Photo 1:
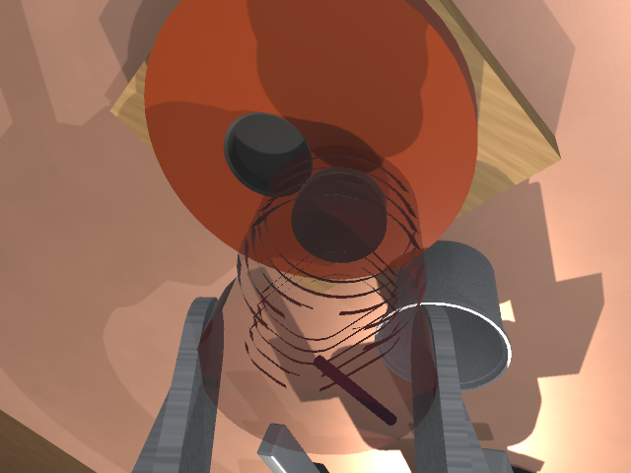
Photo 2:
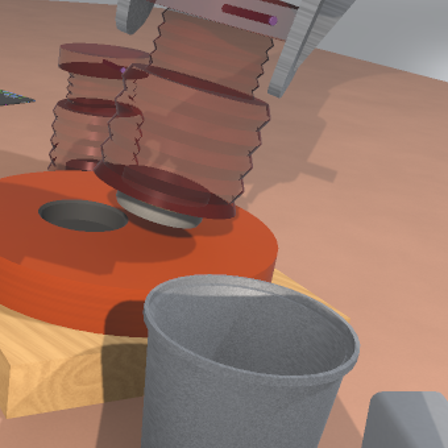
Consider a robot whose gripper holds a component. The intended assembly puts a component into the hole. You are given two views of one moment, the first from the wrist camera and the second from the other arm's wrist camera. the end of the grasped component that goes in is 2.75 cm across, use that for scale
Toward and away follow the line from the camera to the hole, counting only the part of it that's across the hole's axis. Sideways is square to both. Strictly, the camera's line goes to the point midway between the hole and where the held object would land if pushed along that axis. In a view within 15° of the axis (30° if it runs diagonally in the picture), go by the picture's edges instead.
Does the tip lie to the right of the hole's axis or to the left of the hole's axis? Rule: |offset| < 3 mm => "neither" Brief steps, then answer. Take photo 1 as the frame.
Tip at (341, 207), hole at (267, 157)
Gap along the axis ≈ 9.9 mm
Pushed straight in, it lands at (347, 190)
Its miss has a component of 86.3 px to the right
Scale that way ≈ 3.12 px/mm
Offset = 86.3 / 3.12 = 27.7 mm
Answer: right
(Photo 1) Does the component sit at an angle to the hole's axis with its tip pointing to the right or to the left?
left
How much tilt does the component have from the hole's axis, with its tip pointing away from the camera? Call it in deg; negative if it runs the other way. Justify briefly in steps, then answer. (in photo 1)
Tip at (341, 207)
50 mm back along its center line: (323, 316)
If it were straight, that would be at (291, 329)
The difference has a component of 24.2 px nearer to the camera
At about 2.99 px/mm, that's 24.2 / 2.99 = 8.1 mm
Its back end leans asin(8.1 / 50) = 9° that way, so its tip points further from the camera
Answer: 9
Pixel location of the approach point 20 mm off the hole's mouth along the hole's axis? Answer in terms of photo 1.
(243, 189)
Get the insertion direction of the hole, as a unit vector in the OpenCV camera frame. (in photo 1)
[0.26, -0.60, 0.76]
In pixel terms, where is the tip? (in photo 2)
(157, 211)
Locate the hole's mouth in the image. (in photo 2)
(83, 214)
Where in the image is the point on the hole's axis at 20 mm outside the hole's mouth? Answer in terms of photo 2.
(89, 157)
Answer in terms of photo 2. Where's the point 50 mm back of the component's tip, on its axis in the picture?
(210, 52)
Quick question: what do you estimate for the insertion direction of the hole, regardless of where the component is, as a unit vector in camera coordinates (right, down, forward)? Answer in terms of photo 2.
[-0.09, 0.93, 0.36]
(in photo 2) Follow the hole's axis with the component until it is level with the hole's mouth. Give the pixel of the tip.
(152, 240)
